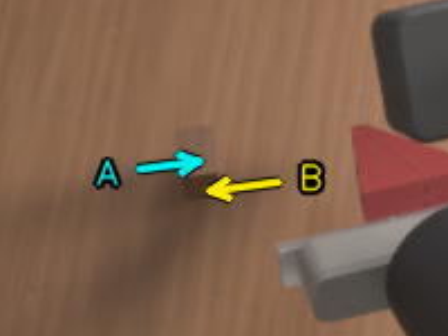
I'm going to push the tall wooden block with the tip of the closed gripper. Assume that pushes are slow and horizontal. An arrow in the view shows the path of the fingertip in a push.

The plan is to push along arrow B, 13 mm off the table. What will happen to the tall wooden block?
It slides, and turns clockwise by about 30° (seen from above).
